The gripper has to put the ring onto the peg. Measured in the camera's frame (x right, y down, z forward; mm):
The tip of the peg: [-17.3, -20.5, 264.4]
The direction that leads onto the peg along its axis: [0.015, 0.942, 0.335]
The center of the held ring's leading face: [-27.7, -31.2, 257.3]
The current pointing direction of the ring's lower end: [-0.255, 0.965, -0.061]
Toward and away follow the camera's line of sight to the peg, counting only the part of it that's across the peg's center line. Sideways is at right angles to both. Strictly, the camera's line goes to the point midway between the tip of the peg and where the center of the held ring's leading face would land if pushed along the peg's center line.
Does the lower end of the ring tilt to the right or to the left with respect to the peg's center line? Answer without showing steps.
Left
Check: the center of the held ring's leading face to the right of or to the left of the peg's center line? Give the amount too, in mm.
10 mm left
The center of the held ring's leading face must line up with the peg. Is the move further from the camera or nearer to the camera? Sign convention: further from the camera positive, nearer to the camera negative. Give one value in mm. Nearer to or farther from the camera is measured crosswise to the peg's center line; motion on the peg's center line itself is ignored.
2
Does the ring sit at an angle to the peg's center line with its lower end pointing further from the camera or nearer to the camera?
Nearer
